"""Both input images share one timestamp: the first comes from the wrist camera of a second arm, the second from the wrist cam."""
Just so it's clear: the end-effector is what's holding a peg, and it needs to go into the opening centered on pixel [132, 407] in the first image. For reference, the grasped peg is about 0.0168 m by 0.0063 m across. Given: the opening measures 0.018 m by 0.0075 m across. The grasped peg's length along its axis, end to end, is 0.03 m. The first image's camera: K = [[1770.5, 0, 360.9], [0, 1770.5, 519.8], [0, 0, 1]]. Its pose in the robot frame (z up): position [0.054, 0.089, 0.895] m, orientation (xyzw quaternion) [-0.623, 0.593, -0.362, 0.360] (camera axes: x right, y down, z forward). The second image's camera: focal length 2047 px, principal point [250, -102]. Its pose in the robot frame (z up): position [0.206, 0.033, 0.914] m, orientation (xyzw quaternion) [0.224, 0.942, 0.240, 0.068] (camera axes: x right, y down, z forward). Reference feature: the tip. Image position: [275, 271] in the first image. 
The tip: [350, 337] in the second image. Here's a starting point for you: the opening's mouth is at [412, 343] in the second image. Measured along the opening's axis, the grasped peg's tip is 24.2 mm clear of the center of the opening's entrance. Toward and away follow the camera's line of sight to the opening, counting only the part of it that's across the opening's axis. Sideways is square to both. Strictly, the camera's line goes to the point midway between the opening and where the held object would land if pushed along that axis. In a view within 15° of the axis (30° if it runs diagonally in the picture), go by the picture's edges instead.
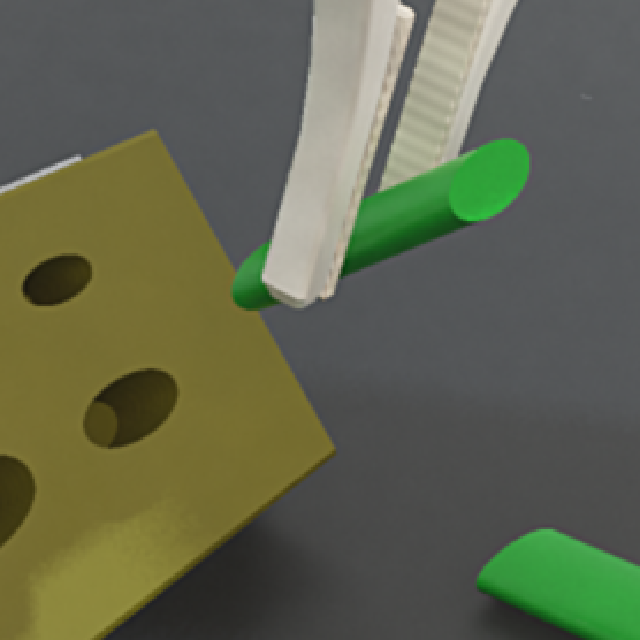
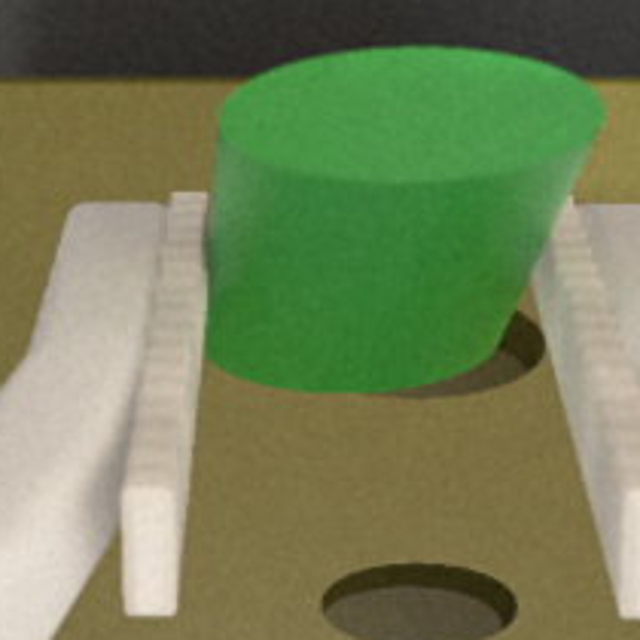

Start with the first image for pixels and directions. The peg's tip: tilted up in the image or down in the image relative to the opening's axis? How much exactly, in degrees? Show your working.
Tip at [275, 271]
30 mm back along its center line: [489, 180]
If it were straight, that would be at [488, 154]
The difference has a component of 23.3 px down in the image
At about 10.19 px/mm, that's 23.3 / 10.19 = 2.3 mm
Its back end leans asin(2.3 / 30) = 4° that way, so its tip points up in the image
Answer: 4° up

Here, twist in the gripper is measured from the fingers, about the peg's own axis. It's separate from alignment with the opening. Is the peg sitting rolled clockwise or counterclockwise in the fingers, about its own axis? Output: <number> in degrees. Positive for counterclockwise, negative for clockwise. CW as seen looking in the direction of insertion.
4

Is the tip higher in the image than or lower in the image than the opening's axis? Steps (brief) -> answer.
Tip at [275, 271], opening at [132, 407]
Gap along the axis ≈ 24.2 mm
Pushed straight in, it lands at [131, 351]
Its miss has a component of 50.3 px up in the image
Scale that way ≈ 8.6 px/mm
Offset = 50.3 / 8.6 = 5.8 mm
Answer: higher

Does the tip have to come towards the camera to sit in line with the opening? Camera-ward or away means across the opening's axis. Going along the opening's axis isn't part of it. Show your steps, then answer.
The first image: tip at [275, 271], opening at [132, 407]
The second image: tip at [350, 337], opening at [412, 343]
Let g be the gap along the axis, d the offset away from the first image's camera, and s the offset downward in the first image
s ≈ -5.9 mm
In the first image it looks 20.8 mm out along the axis: 0.74 g + 0.68 d + 0.01 s = 20.8
In the second image it looks -3.4 mm across the axis (right is positive): -0.98 d - 0.18 s = -3.4
Solving: g = 24.0 mm, d = 4.6 mm
Answer: yes

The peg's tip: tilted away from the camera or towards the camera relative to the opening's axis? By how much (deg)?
4° away

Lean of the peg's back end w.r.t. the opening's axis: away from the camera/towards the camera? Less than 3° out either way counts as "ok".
towards

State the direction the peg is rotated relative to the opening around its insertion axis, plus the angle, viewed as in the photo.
counterclockwise, 3°

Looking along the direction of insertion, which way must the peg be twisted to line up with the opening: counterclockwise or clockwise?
clockwise
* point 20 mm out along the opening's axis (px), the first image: [251, 345]
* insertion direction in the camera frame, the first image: [-0.73, 0.30, 0.61]
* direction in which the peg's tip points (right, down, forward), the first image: [-0.73, 0.21, 0.64]
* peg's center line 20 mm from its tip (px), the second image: [387, 203]
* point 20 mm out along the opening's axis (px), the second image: [429, 259]
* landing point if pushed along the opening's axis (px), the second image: [342, 428]
